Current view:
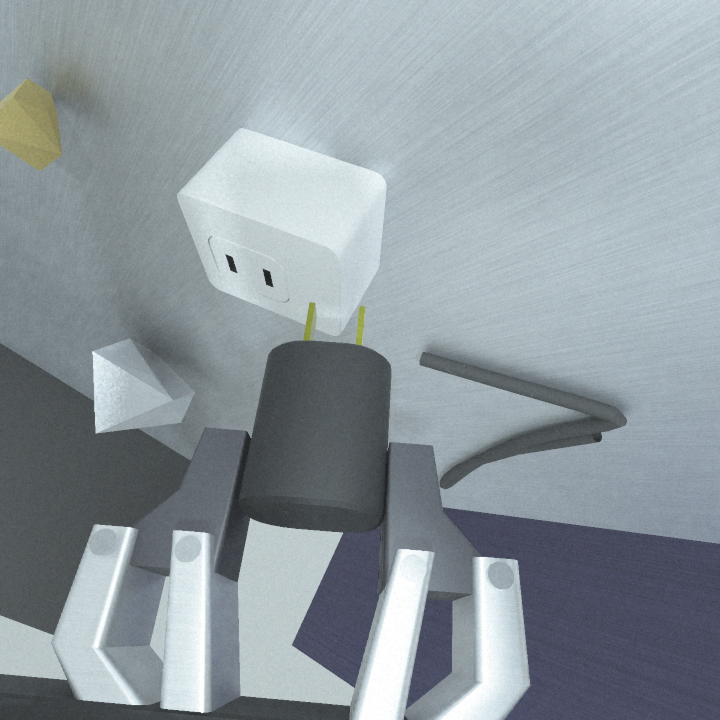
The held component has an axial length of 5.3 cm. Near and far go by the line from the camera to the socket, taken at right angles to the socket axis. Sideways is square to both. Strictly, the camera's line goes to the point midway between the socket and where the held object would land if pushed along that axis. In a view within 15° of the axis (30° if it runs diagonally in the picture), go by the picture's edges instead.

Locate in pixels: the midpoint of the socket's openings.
(249, 271)
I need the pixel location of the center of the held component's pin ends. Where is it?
(337, 310)
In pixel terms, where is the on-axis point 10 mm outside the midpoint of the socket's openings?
(231, 294)
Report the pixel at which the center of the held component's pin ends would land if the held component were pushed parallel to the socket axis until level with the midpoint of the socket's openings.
(352, 285)
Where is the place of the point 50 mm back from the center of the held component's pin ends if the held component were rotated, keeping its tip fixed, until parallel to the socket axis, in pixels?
(234, 483)
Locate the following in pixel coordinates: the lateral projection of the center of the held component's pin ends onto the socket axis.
(233, 292)
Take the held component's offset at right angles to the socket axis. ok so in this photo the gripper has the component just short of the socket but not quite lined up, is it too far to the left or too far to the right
too far to the right
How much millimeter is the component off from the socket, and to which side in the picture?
25.9 mm to the right
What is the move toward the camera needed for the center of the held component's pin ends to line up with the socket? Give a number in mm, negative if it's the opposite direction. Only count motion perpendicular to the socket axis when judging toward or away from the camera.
-24.9
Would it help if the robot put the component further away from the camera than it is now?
Yes
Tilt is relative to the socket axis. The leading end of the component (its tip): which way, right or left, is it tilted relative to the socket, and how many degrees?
Left, 18°
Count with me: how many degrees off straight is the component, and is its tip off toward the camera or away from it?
10 degrees, away from the camera.
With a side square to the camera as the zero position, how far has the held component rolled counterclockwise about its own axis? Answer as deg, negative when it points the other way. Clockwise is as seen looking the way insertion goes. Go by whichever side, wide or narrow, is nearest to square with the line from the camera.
6
